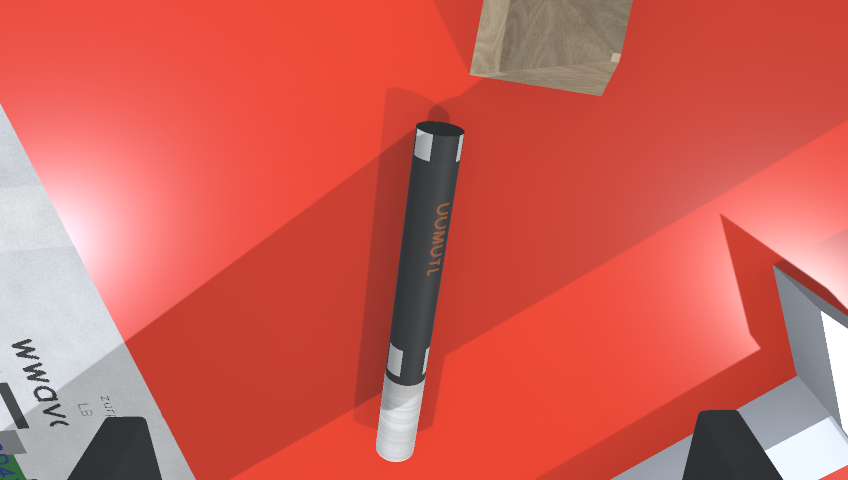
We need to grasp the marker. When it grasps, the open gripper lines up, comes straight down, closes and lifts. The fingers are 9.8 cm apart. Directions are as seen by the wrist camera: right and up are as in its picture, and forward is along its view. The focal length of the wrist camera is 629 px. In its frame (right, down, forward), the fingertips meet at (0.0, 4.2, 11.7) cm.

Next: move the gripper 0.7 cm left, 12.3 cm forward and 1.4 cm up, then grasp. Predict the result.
It's held firmly, and lifts cleanly.
